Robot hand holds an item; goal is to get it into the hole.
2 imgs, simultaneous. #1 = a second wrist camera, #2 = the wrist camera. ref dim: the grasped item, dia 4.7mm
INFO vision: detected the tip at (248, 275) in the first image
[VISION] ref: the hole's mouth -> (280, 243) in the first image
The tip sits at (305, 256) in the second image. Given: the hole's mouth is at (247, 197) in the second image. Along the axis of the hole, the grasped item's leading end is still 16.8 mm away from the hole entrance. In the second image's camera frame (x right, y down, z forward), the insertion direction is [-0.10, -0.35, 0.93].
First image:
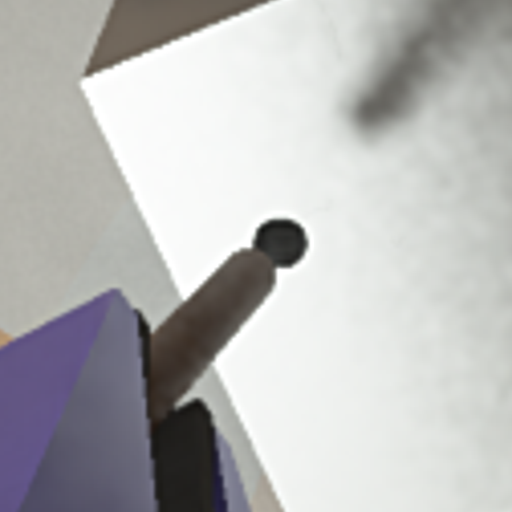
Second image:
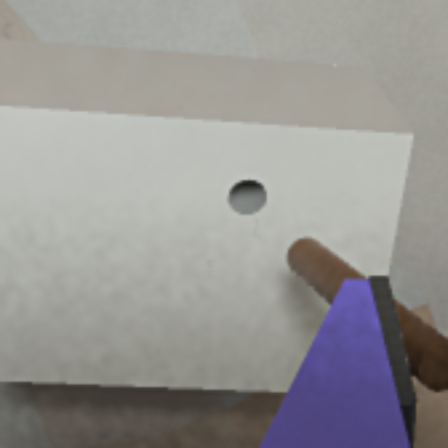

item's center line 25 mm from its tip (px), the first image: (149, 383)
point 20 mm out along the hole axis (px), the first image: (273, 338)
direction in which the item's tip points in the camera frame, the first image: [0.30, -0.37, 0.88]
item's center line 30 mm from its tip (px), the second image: (425, 353)
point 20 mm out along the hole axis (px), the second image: (270, 270)
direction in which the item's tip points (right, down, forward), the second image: [-0.29, -0.19, 0.94]
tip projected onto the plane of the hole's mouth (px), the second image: (282, 196)
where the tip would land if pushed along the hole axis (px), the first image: (256, 200)
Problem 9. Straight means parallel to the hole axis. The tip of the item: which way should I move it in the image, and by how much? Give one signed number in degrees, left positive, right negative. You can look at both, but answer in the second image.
-13°
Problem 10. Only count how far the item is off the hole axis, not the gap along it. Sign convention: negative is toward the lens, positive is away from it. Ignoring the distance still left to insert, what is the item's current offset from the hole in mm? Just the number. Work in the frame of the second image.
1.6
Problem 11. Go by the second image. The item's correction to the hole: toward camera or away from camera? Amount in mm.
Toward camera, 1.6 mm.
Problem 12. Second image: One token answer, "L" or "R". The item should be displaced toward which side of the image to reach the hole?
L
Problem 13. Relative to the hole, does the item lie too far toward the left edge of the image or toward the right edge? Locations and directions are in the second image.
It lies too far toward the right edge.
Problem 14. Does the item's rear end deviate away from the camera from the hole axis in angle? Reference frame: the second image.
no
